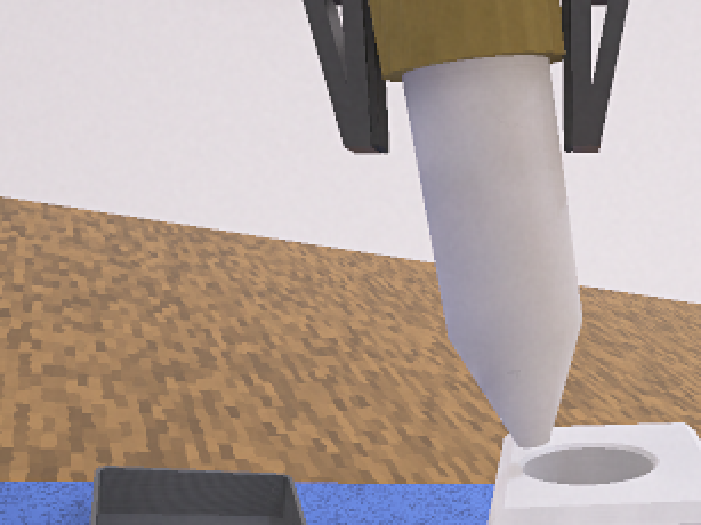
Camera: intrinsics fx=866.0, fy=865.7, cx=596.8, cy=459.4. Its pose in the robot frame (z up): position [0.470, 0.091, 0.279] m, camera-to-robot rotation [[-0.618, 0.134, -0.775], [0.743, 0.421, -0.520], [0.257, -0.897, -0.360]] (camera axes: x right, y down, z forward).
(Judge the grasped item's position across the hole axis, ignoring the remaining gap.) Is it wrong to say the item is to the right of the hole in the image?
Yes

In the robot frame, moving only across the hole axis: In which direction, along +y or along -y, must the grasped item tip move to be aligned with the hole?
+y

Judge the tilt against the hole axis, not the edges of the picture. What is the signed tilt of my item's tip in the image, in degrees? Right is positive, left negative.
6°

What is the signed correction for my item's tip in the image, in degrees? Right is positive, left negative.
-6°

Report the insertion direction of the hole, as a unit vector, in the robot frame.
[-0.12, 0.26, -0.96]

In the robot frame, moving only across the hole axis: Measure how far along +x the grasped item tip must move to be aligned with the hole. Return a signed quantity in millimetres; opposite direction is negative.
-6.6

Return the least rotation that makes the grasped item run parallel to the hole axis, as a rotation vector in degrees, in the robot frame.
[-4, -5, -1]
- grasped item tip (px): (533, 442)
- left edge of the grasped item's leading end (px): (517, 444)
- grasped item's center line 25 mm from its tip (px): (508, 281)
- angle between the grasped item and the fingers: 10 degrees
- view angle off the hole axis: 72 degrees
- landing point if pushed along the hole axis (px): (534, 466)
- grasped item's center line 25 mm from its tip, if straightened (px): (526, 280)
